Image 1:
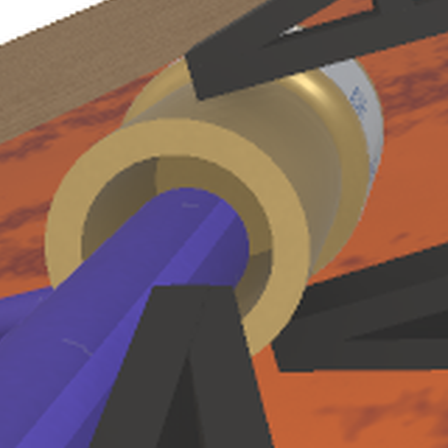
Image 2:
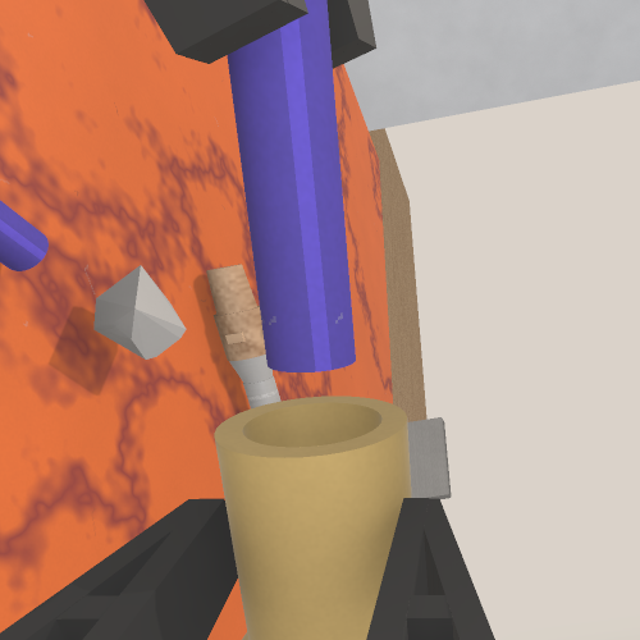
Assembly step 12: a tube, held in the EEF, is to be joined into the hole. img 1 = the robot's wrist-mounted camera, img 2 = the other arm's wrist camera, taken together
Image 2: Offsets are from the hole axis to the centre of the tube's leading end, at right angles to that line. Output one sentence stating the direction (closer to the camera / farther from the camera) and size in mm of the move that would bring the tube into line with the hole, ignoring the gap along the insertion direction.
Move it 3.7 mm farther from the camera.

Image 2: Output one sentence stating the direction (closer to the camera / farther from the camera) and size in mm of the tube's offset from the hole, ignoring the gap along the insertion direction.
The tube is 3.7 mm closer to the camera.
